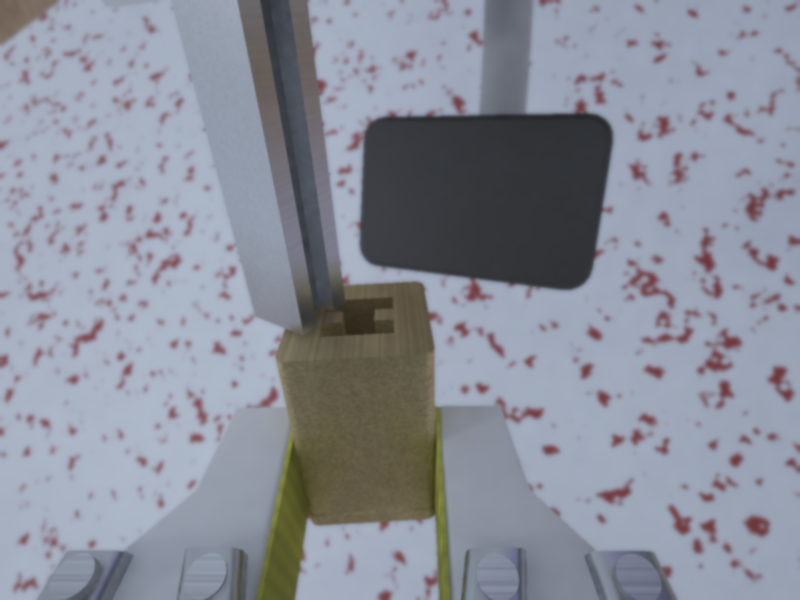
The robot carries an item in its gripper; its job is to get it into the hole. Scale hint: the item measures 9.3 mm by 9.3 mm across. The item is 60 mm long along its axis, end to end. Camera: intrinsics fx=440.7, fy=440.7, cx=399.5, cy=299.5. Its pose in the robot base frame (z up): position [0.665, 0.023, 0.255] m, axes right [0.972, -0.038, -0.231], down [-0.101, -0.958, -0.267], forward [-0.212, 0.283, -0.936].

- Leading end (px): (301, 309)
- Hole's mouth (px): (358, 315)
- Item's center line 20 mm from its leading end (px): (274, 173)
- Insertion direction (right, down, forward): [0.04, 0.87, 0.48]
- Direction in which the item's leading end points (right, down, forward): [0.04, 0.83, 0.55]
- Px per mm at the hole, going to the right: 7.0
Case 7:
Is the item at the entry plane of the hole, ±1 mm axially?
Yes
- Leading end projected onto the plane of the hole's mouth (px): (301, 313)
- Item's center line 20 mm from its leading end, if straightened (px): (276, 170)
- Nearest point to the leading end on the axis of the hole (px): (358, 311)
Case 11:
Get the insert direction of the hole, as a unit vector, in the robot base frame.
[-0.15, -0.70, -0.70]
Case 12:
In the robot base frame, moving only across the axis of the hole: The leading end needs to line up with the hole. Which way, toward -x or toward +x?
+x
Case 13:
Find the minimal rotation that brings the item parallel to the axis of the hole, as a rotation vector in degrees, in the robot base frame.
[-4, 0, 1]
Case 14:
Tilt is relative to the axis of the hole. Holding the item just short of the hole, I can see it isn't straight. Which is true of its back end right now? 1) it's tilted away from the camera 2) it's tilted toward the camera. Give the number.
2
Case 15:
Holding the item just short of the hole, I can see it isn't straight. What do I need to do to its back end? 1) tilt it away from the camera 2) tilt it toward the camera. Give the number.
1
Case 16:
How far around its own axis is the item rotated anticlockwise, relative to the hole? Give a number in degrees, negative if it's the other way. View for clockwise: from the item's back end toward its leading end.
-33
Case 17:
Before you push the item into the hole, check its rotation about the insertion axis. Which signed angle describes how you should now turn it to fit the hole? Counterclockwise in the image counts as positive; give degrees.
+33°
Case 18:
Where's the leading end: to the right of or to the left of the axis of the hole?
Left
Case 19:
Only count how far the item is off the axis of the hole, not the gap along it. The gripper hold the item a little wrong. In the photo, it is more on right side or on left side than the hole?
Left side
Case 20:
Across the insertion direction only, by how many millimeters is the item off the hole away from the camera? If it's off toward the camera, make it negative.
+3 mm
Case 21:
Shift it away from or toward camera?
Toward
